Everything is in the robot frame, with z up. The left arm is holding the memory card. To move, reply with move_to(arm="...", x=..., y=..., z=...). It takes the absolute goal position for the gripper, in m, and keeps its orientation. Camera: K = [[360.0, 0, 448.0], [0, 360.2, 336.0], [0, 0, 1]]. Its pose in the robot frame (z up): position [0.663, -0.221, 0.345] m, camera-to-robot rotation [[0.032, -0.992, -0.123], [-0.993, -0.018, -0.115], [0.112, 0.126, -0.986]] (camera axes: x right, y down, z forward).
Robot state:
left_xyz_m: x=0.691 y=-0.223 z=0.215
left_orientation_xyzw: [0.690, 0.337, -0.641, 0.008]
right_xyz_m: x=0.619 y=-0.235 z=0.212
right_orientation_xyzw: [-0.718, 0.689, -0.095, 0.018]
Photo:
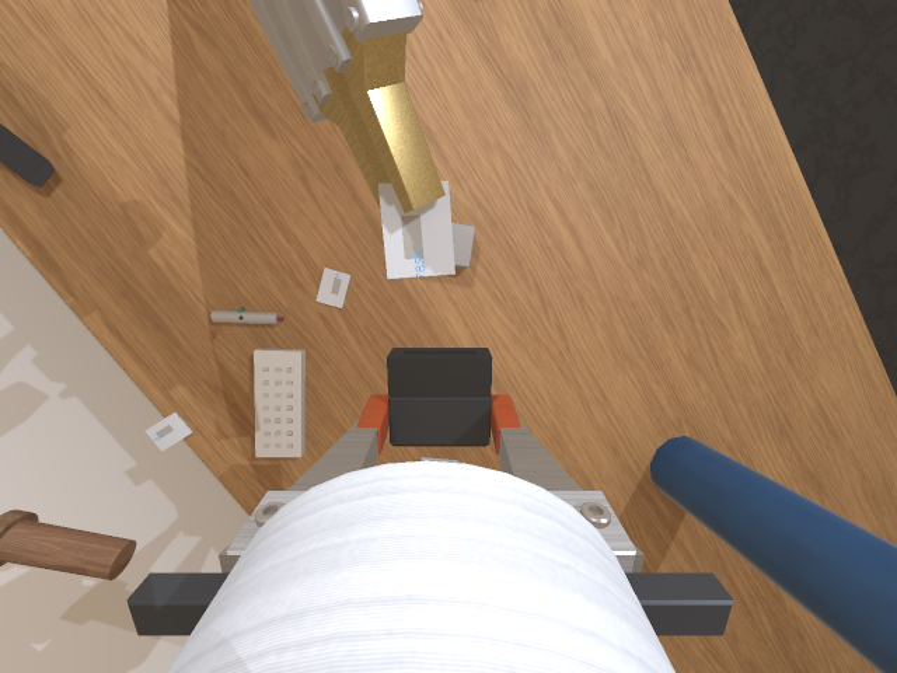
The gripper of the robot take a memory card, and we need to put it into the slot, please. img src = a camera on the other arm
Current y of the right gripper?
-0.235
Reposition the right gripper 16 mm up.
move_to(arm="right", x=0.619, y=-0.235, z=0.228)
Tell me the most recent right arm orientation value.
[-0.718, 0.689, -0.095, 0.018]
